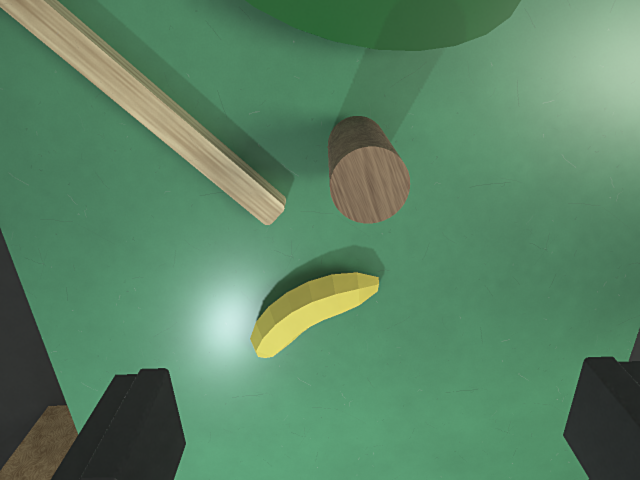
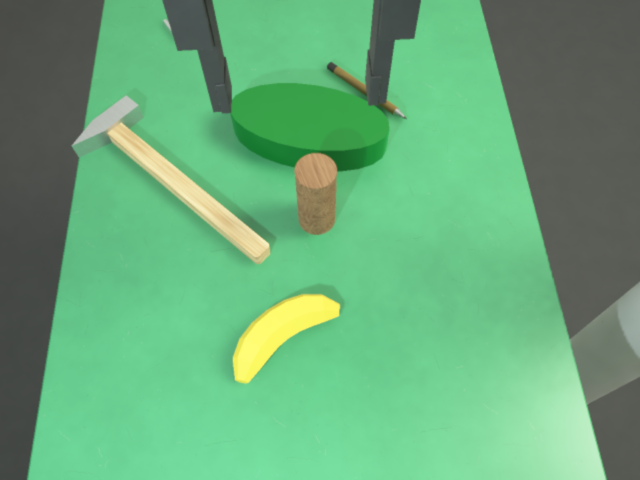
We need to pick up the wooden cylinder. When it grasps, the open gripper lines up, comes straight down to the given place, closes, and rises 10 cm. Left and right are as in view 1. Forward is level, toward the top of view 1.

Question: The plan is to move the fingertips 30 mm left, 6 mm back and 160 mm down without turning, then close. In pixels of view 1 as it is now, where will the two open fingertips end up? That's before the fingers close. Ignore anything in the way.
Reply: [210, 207] and [377, 201]

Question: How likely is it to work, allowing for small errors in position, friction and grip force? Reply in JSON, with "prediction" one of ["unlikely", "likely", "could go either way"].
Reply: {"prediction": "unlikely"}

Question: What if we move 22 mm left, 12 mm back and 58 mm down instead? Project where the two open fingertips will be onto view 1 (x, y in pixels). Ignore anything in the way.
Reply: [170, 315] and [425, 307]

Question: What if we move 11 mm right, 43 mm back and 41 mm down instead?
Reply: [254, 409] and [515, 402]

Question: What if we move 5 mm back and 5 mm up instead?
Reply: [175, 438] and [577, 429]

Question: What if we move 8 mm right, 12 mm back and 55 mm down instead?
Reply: [247, 319] and [509, 312]

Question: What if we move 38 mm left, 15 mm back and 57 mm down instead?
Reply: [130, 321] and [384, 314]

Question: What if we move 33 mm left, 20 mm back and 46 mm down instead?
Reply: [135, 352] and [403, 345]

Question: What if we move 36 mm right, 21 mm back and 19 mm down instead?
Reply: [321, 411] and [639, 404]

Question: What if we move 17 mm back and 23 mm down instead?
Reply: [207, 393] and [520, 385]
